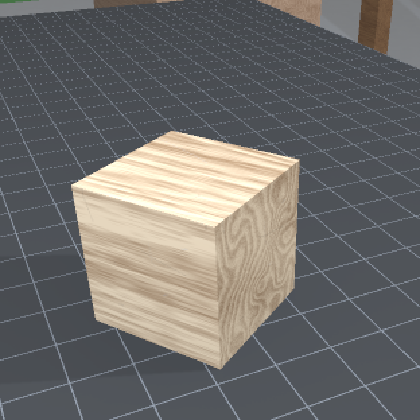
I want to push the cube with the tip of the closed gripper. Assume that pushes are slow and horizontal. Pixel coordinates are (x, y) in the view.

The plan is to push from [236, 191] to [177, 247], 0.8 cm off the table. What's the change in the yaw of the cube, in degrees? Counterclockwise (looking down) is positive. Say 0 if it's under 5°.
39
